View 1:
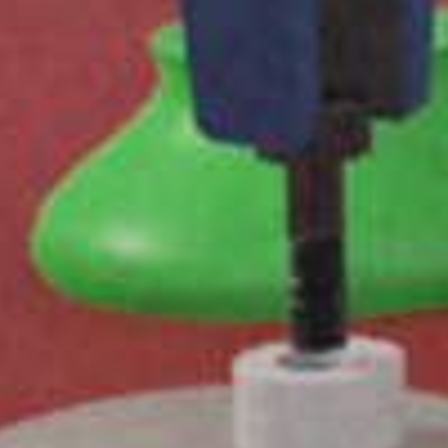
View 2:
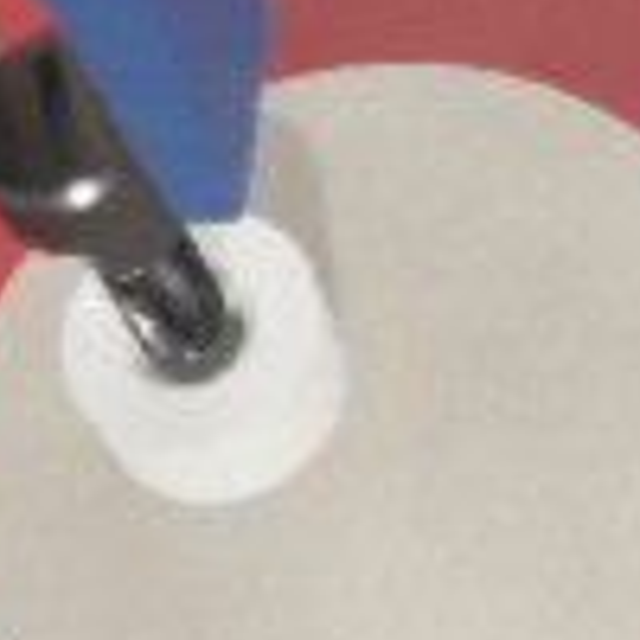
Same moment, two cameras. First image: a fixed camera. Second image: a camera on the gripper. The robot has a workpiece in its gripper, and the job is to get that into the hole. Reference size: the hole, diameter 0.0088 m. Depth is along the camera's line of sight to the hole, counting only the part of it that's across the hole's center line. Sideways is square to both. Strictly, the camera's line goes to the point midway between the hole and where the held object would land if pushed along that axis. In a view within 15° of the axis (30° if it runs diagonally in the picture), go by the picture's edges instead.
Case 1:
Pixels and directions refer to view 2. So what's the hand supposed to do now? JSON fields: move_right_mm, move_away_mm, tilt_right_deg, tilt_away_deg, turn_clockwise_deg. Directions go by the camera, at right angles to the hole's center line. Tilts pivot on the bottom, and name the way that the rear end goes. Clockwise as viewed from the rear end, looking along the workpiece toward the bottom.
{"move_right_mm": 0.2, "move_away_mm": 0.0, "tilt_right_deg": 0, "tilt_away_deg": 0, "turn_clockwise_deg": 0}
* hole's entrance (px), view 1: [318, 359]
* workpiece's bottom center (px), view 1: [319, 346]
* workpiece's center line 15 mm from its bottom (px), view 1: [315, 230]
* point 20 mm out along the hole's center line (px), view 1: [314, 205]
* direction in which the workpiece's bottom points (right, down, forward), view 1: [0.02, 1.00, 0.05]
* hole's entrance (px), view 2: [188, 327]
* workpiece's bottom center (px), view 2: [181, 318]
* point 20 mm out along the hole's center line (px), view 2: [118, 206]
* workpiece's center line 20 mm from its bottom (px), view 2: [109, 196]
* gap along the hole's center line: 1.7 mm
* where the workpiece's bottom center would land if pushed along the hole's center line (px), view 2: [186, 328]
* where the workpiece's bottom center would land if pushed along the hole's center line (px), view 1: [319, 359]
